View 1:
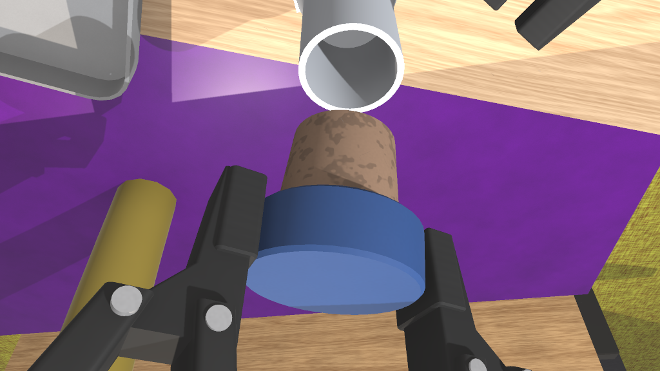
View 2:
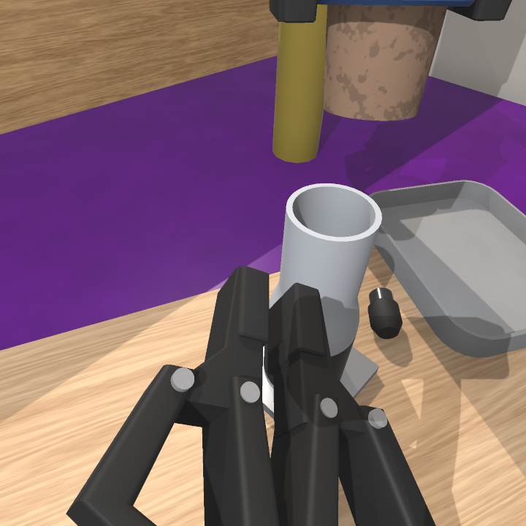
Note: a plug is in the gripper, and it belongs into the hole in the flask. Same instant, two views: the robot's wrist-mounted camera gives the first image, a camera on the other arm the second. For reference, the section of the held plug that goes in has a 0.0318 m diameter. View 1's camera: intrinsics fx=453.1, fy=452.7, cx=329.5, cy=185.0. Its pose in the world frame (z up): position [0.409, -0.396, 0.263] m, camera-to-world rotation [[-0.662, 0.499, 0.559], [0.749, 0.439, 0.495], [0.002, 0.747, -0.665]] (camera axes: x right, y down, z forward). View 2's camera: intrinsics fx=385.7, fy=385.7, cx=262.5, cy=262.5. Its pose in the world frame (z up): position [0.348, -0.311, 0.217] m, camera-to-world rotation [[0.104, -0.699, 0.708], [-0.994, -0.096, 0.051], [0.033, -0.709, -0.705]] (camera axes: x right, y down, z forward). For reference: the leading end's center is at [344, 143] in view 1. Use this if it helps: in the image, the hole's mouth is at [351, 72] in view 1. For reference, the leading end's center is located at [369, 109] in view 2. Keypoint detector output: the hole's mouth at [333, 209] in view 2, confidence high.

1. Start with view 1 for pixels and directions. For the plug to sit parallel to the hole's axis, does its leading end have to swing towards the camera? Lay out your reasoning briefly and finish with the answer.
If it were straight, the plug would be seen about 43° from end-on
It's seen about 53° from end-on
Its rear end leans 53 - 43 = 10° away from the camera, so its leading end points towards the camera
=> no

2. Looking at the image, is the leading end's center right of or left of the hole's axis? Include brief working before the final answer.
Leading end at [344, 143], hole at [351, 72]
Gap along the axis ≈ 40.5 mm
Pushed straight in, it lands at [341, 64]
Its miss has a component of 9.1 px left
Scale that way ≈ 2.85 px/mm
Offset = 9.1 / 2.85 = 3.2 mm
=> left

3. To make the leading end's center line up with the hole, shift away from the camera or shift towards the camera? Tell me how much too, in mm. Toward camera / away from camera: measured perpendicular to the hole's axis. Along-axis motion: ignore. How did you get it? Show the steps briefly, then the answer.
View 1: leading end at [344, 143], hole at [351, 72]
View 2: leading end at [369, 109], hole at [333, 209]
Let g be the gap along the axis, d the offset away from view 1's camera, and s the offset to the right in view 1
s ≈ -3.2 mm
In view 1 it looks 19.9 mm out along the axis: 0.57 g + 0.82 d + 0.01 s = 19.9
In view 2 it looks 33.1 mm out along the axis: 0.81 g + 0.35 d - 0.47 s = 33.1
Solving: g = 40.7 mm, d = -4.0 mm
=> away, 4.0 mm
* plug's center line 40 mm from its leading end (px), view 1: [331, 274]
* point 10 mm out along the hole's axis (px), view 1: [352, 89]
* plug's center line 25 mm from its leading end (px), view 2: [384, 16]
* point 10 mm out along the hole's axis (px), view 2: [337, 188]
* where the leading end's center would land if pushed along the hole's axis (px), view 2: [346, 211]
